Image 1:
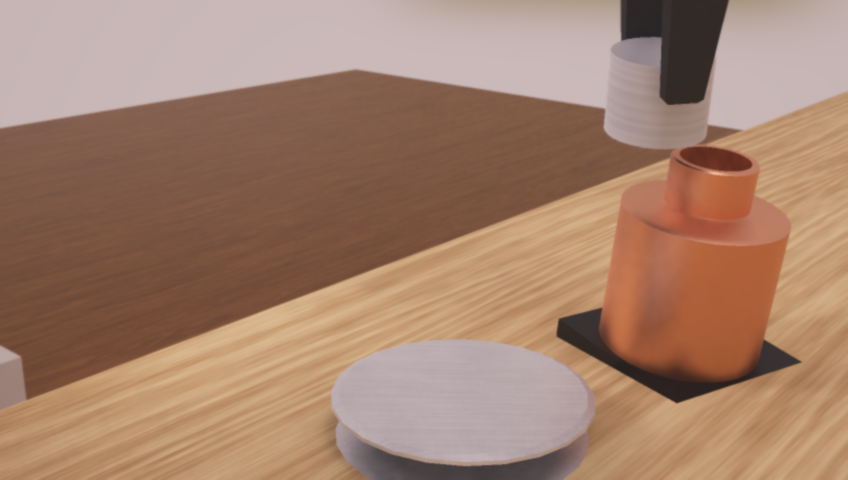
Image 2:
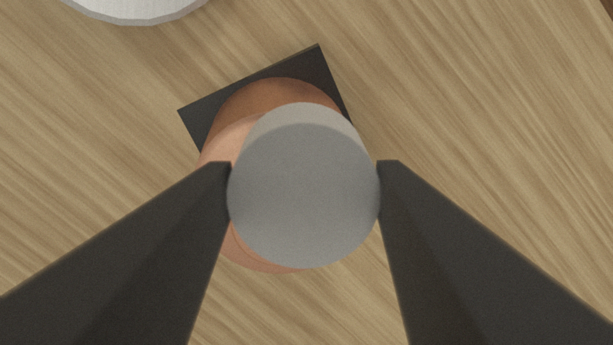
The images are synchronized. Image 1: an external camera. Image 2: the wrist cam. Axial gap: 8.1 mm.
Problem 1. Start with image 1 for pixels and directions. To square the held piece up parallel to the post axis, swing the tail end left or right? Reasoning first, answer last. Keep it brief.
Leading end at (654, 130)
10 mm back along its center line: (657, 105)
If it were straight, that would be at (659, 105)
The difference has a component of 1.7 px left
At about 2.71 px/mm, that's 1.7 / 2.71 = 0.6 mm
Its tail end leans asin(0.6 / 10) = 3° that way, so its leading end points right
Final answer: Right
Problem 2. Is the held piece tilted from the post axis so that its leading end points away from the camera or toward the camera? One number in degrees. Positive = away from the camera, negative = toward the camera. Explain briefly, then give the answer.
Leading end at (654, 130)
10 mm back along its center line: (657, 105)
If it were straight, that would be at (659, 105)
The difference has a component of 0.5 px toward the camera
At about 0.73 px/mm, that's 0.5 / 0.73 = 0.7 mm
Its tail end leans asin(0.7 / 10) = 4° that way, so its leading end points away from the camera
Final answer: +4
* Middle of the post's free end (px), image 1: (715, 158)
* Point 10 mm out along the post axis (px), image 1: (720, 133)
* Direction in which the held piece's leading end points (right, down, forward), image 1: [0.00, 0.89, 0.46]
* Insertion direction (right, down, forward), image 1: [-0.08, 0.91, 0.41]
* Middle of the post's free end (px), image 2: (280, 223)
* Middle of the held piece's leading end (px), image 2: (302, 165)
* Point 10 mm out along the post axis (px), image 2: (281, 237)
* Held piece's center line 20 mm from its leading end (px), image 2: (303, 185)
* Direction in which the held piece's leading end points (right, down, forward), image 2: [-0.01, -0.28, 0.96]
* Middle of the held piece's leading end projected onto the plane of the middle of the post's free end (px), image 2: (301, 156)
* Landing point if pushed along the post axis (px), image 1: (651, 150)
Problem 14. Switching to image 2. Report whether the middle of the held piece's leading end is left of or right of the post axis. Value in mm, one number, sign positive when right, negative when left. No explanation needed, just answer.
+8.0
